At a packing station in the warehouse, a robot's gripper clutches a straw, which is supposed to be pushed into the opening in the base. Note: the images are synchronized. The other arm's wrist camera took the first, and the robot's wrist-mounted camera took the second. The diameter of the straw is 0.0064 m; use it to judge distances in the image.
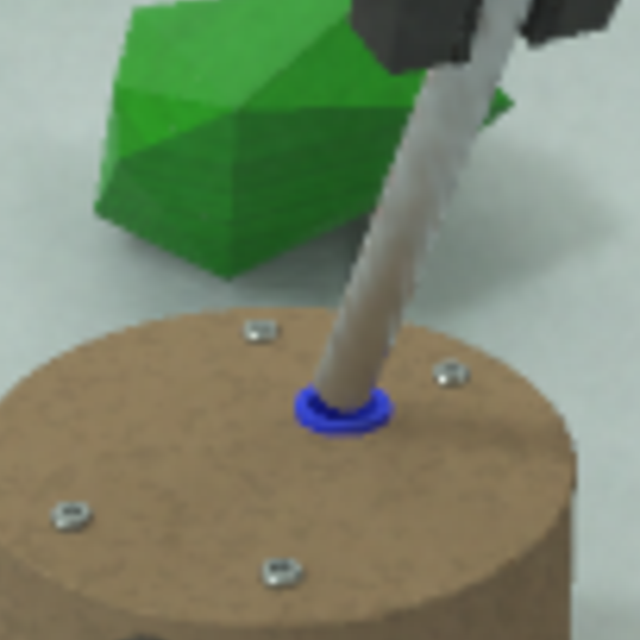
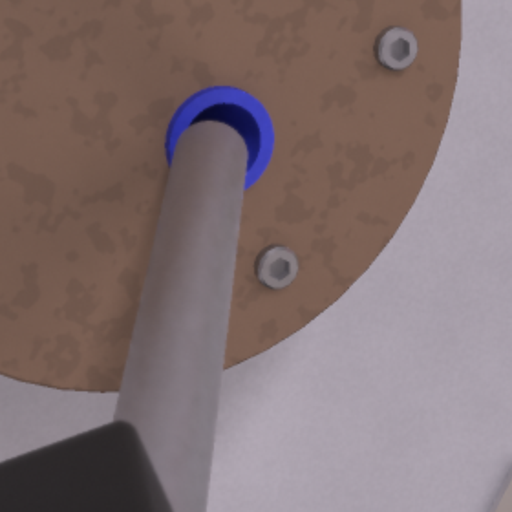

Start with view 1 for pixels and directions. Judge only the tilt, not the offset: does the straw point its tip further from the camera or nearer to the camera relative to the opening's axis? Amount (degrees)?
Further, 25°

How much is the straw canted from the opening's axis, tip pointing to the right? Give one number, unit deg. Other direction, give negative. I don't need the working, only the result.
-13

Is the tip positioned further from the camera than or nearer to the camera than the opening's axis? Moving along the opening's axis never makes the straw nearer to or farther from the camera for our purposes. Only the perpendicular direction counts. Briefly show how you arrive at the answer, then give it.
View 1: tip at (343, 385), opening at (342, 403)
View 2: tip at (211, 154), opening at (222, 143)
Let g be the gap along the axis, d the offset away from view 1's camera, and s the offset to the right in view 1
s ≈ 0.1 mm
In view 1 it looks 1.8 mm out along the axis: 0.87 g + 0.5 d = 1.8
In view 2 it looks -0.4 mm out along the axis: 0.45 g + 0.78 d + 0.42 s = -0.4
Solving: g = 3.6 mm, d = -2.6 mm
So: Nearer
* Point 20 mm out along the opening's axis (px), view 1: (341, 236)
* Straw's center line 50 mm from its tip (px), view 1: (463, 77)
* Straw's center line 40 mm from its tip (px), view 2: (163, 429)
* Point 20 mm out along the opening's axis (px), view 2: (321, 205)
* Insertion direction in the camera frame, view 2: [-0.29, -0.16, 0.94]
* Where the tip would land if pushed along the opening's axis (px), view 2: (195, 144)
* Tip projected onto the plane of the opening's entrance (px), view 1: (343, 415)

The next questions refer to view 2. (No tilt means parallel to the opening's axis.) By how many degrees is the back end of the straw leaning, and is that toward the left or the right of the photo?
26°, toward the left.

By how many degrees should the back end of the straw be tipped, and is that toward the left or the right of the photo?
26°, toward the right.
